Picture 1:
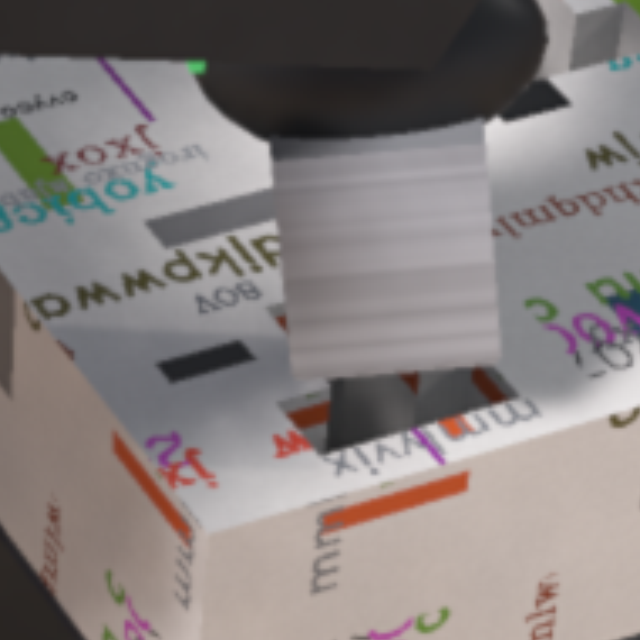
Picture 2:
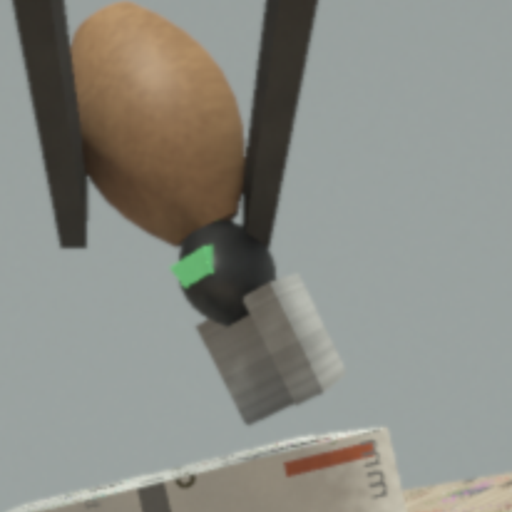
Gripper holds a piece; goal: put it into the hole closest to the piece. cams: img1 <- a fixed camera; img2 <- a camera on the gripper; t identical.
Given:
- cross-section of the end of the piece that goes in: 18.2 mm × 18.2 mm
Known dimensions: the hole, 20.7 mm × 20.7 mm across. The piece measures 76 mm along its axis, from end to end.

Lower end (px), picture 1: x=393, y=327
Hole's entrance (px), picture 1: x=364, y=359
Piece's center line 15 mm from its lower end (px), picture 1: x=380, y=172
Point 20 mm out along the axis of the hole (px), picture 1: x=383, y=178
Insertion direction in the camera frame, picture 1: [-0.09, 0.71, 0.70]
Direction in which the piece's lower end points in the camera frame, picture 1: [0.07, 0.83, 0.55]
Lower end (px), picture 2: x=293, y=403
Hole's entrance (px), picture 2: x=274, y=450
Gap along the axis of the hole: 7.7 mm
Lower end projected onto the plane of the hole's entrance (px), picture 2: x=302, y=443
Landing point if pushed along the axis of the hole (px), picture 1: x=386, y=395
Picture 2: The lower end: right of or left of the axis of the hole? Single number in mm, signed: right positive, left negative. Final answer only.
5.3
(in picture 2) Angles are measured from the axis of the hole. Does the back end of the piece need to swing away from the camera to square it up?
Yes
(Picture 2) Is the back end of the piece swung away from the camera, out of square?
No
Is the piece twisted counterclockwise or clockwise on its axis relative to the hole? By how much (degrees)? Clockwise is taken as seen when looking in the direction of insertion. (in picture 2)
28° clockwise
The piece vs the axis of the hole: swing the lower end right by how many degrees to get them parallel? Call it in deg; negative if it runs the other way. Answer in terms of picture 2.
-13
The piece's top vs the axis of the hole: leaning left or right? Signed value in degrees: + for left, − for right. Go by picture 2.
13
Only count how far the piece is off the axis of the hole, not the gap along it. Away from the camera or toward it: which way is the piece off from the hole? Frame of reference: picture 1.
toward
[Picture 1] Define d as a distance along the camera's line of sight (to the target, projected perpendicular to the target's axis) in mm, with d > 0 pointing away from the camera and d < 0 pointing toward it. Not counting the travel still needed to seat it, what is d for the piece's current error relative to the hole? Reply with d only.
-4.8
